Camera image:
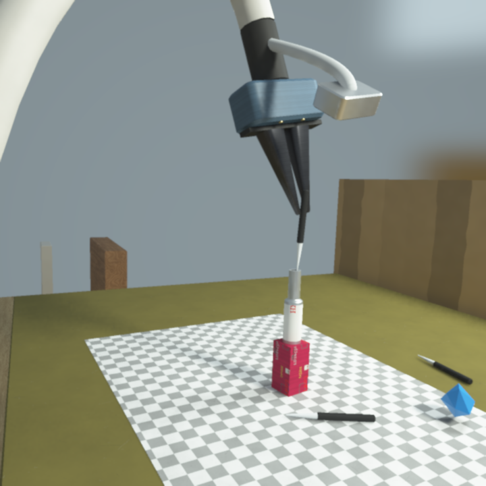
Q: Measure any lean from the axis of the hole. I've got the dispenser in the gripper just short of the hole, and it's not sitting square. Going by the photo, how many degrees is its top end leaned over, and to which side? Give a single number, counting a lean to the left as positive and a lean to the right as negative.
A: -3°

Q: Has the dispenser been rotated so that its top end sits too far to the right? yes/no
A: yes

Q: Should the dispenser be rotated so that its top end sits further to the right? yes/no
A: no

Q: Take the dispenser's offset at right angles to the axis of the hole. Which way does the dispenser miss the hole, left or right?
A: right
